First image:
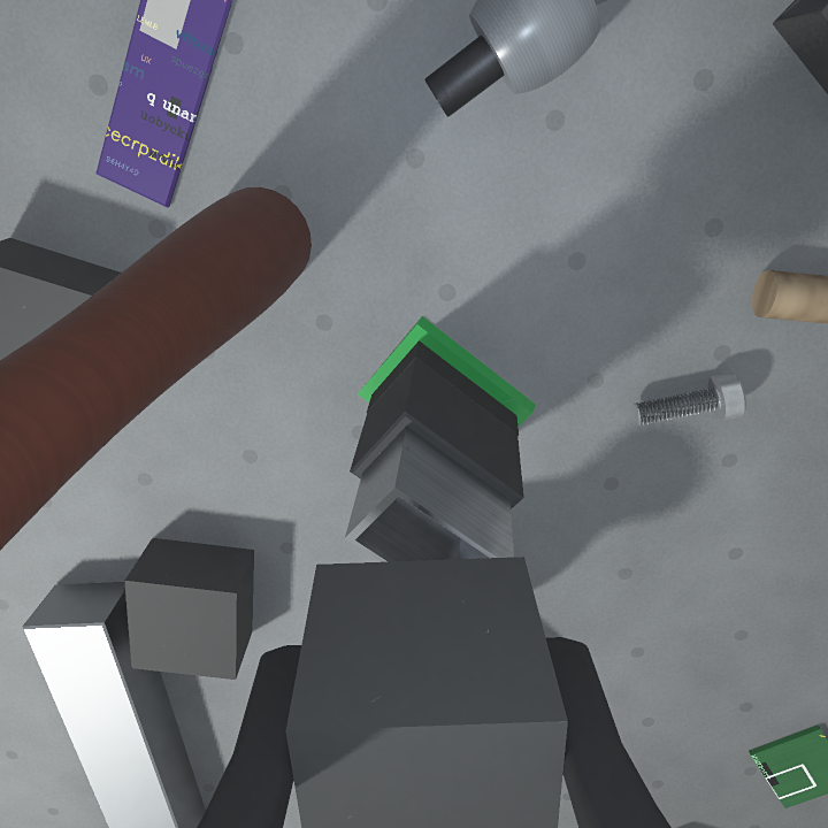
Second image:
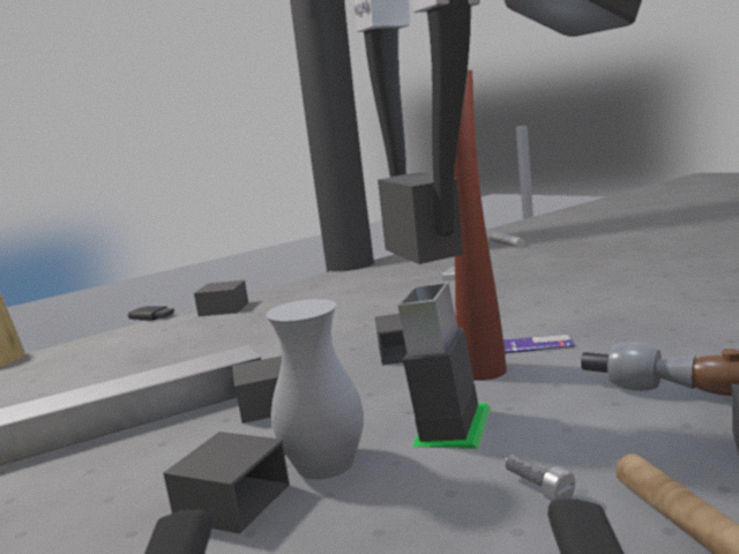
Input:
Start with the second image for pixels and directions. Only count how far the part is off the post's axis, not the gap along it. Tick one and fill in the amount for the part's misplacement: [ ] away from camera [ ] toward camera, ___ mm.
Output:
Away from camera, 1 mm
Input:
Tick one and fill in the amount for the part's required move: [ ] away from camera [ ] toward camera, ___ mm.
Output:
Toward camera, 1 mm
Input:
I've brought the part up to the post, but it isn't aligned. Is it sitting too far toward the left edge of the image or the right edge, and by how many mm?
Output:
The right edge, 3 mm
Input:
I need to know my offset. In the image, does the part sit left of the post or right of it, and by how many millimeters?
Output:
Right of it, 3 mm
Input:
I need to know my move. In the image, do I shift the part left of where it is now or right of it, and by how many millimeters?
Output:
Left of it, 3 mm
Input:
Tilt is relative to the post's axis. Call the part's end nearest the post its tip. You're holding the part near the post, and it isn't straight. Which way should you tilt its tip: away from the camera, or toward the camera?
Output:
toward
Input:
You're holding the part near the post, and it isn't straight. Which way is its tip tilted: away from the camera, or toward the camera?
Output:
away
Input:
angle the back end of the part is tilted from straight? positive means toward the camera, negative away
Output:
+3.9°
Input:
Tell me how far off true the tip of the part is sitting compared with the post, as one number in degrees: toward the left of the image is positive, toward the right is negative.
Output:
5.7°
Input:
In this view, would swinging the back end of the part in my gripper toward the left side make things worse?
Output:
No
